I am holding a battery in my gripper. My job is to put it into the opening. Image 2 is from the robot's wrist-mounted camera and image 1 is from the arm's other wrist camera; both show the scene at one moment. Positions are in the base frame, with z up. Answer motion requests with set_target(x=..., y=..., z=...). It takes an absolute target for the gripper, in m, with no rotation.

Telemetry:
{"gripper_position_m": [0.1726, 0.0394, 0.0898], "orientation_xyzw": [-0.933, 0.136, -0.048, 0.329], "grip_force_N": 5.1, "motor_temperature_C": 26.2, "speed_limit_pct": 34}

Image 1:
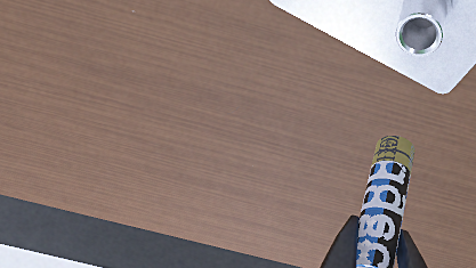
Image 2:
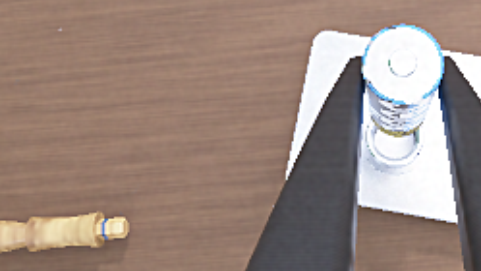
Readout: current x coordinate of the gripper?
0.1726
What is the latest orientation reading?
[-0.933, 0.136, -0.048, 0.329]
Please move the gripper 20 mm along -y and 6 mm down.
set_target(x=0.1726, y=0.0194, z=0.0838)
